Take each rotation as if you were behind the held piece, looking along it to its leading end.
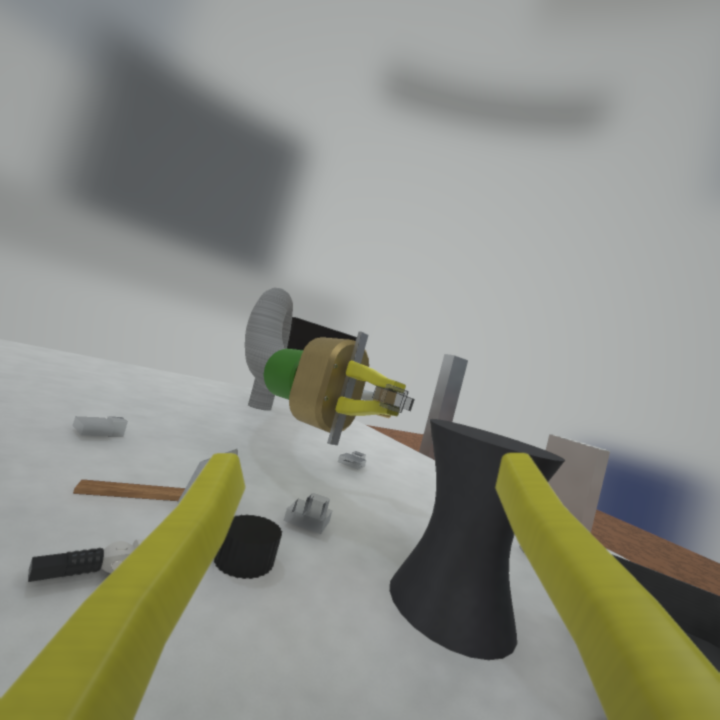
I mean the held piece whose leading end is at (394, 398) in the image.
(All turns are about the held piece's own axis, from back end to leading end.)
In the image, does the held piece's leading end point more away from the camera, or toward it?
toward
